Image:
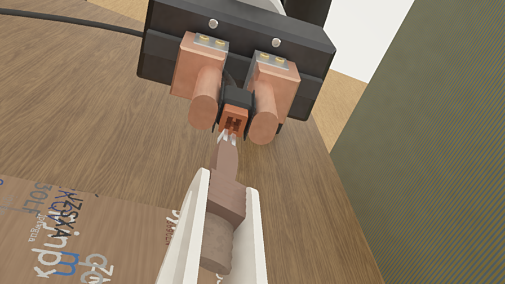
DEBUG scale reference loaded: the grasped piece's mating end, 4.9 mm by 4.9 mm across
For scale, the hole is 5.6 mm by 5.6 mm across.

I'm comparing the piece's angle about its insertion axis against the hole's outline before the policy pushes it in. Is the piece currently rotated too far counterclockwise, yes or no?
No.
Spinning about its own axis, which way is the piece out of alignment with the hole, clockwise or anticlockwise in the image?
It's out clockwise.
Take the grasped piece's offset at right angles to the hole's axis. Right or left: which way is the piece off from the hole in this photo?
It's off to the left.
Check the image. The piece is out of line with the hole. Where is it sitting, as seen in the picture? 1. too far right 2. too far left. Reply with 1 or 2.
2
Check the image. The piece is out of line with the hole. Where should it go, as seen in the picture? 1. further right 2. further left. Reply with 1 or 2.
1
